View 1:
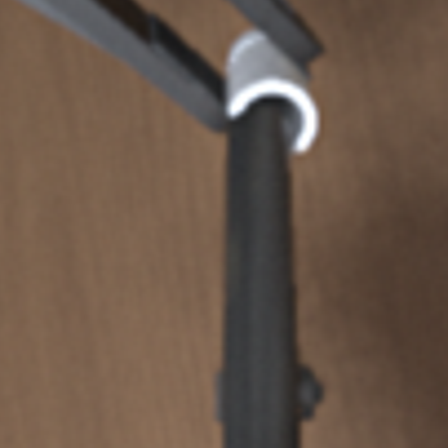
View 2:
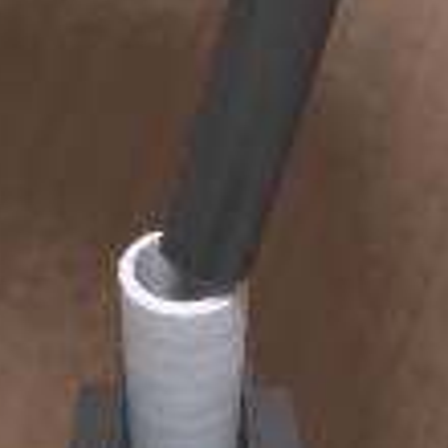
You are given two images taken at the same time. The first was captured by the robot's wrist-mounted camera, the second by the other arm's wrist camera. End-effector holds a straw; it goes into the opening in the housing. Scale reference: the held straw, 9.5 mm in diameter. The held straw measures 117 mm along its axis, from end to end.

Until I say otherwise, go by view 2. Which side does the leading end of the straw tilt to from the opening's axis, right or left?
Left
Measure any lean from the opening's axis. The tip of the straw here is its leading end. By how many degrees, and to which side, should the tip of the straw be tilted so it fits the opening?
15° to the right
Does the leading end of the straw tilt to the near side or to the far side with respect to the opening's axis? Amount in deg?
Near side, 16°
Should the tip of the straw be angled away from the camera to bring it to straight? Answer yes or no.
yes
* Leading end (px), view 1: (257, 129)
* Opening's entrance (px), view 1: (272, 122)
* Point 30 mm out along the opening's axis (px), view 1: (280, 189)
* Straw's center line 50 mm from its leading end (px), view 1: (260, 385)
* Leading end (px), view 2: (205, 258)
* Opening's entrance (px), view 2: (184, 266)
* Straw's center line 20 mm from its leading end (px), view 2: (263, 63)
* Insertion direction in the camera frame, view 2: [0.01, 0.65, 0.76]
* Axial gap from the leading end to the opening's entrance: 2.1 mm
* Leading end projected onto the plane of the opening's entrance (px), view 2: (204, 274)
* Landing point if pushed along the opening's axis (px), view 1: (257, 125)
